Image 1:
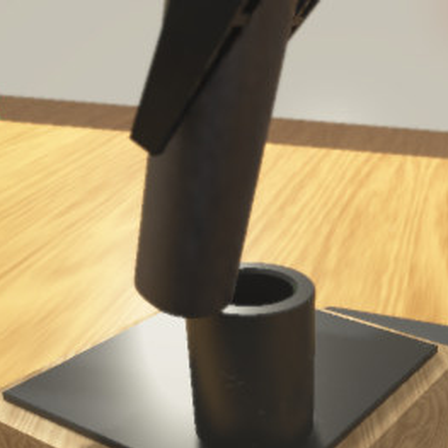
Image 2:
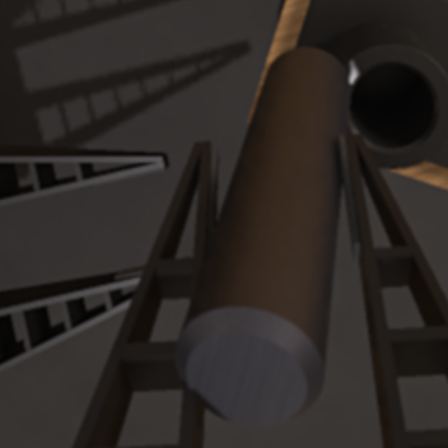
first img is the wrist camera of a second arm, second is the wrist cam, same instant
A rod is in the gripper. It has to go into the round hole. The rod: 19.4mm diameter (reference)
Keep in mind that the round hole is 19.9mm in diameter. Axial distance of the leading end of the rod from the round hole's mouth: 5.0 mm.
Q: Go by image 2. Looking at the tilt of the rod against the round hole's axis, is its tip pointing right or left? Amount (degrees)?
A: Right, 5 deg
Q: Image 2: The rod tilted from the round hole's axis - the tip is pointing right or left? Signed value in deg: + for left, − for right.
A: -5
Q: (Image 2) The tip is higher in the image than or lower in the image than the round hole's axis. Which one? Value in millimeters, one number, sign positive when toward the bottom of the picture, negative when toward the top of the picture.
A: -7
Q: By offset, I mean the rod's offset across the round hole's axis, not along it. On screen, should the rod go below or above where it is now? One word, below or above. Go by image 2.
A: below
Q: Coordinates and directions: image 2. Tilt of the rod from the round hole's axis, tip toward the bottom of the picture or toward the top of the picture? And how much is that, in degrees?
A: Up, 15 deg
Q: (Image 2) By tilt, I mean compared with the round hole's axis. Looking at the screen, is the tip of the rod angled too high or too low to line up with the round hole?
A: Too high
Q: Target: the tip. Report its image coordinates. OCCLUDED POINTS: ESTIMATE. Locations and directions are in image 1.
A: x=183, y=295
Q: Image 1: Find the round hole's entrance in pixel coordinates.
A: x=249, y=286
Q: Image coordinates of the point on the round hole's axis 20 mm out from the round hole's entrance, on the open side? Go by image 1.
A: x=246, y=197
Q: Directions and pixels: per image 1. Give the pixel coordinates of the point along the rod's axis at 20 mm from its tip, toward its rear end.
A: x=197, y=206
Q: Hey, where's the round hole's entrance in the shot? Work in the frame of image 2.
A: x=392, y=107
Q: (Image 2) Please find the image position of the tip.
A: x=308, y=81
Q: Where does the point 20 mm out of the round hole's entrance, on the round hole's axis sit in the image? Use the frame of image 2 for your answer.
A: x=401, y=134
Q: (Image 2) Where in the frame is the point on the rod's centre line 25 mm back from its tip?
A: x=295, y=145
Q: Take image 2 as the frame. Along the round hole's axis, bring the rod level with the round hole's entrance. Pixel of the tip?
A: x=308, y=76
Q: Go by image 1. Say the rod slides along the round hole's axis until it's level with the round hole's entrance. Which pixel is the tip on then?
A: x=185, y=317
